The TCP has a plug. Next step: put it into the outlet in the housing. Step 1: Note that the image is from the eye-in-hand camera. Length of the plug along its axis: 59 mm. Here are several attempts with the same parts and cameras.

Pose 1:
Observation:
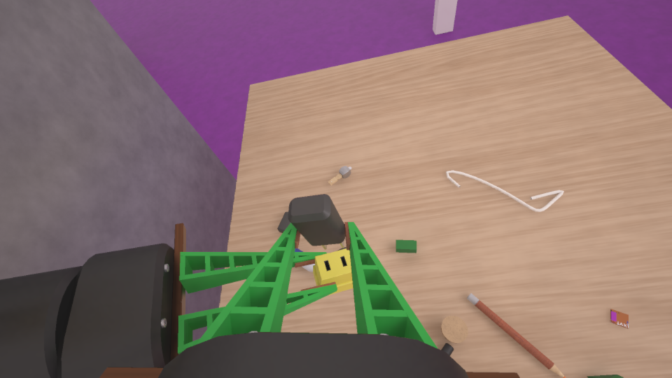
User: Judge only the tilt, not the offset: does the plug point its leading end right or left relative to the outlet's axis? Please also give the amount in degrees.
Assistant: right, 16°
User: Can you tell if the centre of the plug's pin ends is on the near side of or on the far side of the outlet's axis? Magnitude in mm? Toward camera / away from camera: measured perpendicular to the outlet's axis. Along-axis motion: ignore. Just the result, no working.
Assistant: far side, 5.7 mm
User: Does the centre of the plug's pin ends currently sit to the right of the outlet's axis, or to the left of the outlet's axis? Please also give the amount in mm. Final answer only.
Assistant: left, 2.3 mm
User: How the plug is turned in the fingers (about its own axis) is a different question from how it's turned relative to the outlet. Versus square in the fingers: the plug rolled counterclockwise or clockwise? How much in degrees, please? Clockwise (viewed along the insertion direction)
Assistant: counterclockwise, 1°

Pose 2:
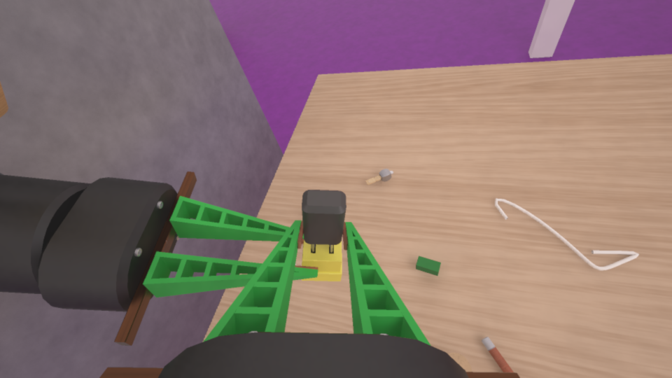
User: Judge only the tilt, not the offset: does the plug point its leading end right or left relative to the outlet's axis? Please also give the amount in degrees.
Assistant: 0°
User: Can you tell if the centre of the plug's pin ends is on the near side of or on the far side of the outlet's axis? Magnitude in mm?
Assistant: 0.0 mm
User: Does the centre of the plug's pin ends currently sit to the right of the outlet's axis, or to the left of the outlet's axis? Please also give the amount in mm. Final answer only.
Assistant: 0.0 mm
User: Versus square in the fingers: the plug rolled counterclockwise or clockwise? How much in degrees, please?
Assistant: 0°

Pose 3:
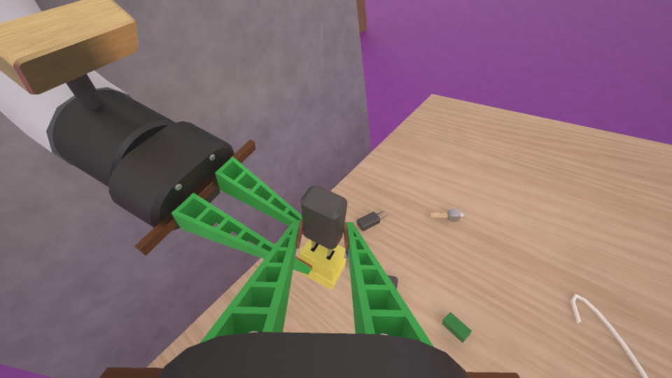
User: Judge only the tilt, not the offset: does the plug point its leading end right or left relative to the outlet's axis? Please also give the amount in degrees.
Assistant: 0°
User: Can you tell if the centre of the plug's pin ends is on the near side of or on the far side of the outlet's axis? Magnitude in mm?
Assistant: far side, 0.3 mm
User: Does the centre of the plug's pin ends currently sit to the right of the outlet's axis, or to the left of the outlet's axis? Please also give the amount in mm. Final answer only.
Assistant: left, 0.2 mm
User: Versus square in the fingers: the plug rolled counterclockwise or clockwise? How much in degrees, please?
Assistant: clockwise, 28°

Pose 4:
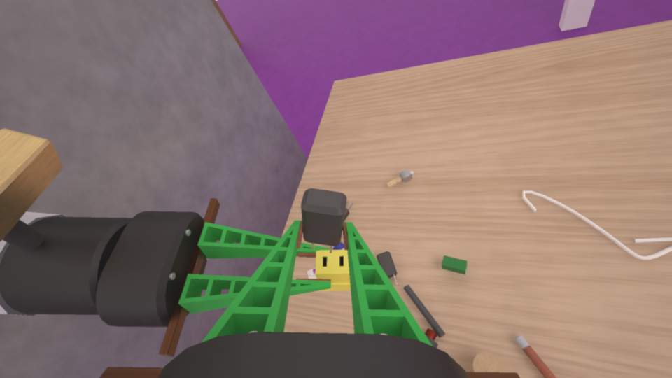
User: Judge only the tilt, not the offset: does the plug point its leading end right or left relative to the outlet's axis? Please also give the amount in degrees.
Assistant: left, 8°
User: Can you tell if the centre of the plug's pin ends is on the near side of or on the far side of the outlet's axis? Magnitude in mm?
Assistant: far side, 2.1 mm
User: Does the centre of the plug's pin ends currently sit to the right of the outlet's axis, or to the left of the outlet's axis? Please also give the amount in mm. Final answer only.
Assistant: left, 5.2 mm
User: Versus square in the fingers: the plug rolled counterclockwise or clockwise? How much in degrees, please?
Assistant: clockwise, 7°
